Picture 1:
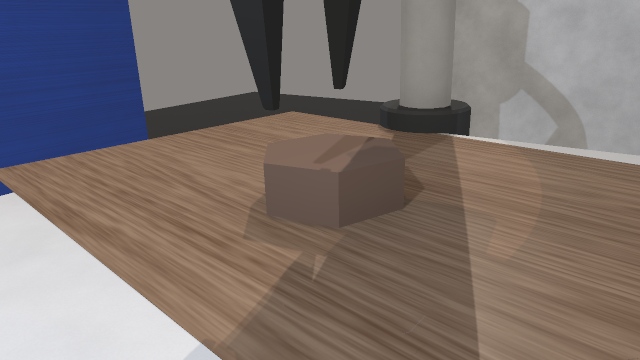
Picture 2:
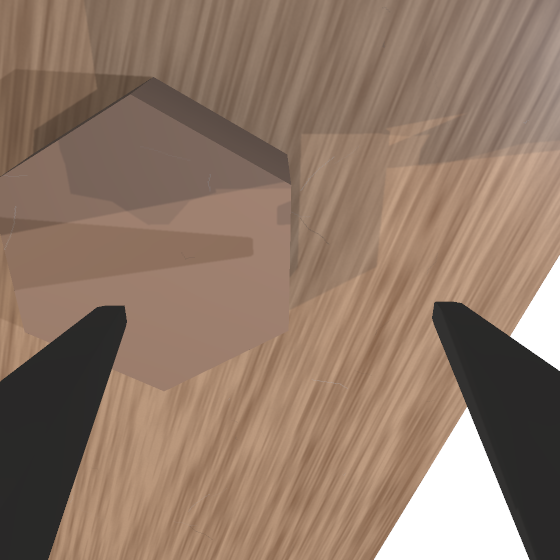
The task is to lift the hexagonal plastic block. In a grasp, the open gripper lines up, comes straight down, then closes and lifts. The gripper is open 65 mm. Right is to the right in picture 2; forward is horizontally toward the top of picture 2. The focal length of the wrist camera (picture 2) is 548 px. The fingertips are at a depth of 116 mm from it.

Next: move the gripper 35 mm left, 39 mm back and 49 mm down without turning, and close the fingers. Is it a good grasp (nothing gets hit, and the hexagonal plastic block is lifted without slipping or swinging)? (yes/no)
no

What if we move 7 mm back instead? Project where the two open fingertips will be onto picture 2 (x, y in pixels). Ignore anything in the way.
[130, 342] and [428, 338]

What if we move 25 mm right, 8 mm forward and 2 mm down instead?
[243, 275] and [554, 272]
